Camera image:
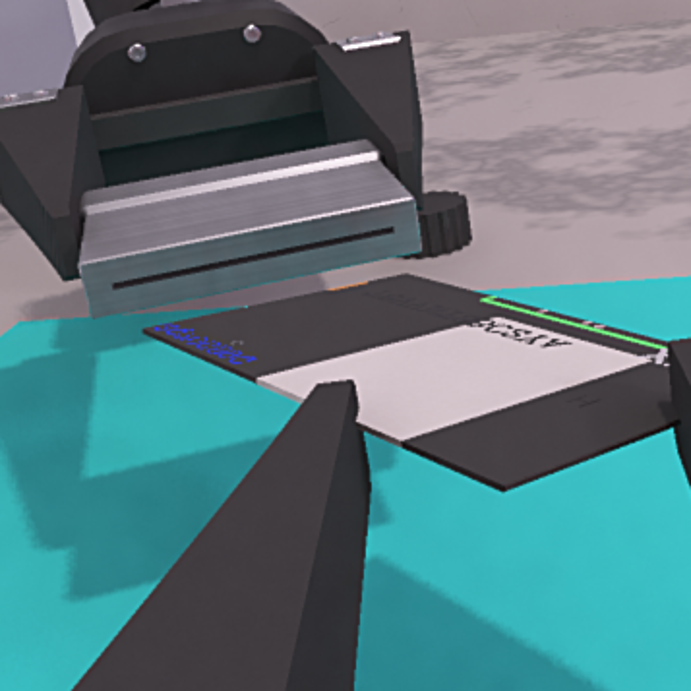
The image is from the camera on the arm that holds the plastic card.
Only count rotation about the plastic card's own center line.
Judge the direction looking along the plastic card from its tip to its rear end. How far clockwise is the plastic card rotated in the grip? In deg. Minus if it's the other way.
-8

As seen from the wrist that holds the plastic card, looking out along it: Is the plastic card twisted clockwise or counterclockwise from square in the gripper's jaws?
Clockwise

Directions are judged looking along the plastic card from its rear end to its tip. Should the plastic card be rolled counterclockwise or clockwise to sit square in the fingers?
Counterclockwise

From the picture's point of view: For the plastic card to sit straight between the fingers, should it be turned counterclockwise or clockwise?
Counterclockwise
